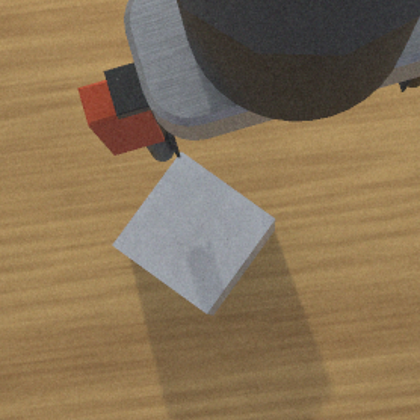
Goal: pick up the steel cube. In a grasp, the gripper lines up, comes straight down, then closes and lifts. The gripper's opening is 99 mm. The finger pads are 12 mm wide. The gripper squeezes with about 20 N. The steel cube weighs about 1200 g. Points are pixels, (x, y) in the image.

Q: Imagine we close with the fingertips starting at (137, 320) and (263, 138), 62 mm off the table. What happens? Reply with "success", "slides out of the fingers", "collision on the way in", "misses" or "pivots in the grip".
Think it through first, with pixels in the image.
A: Way in: clear.
Between the pads: nothing. They close 9 mm short of it.
Answer: misses
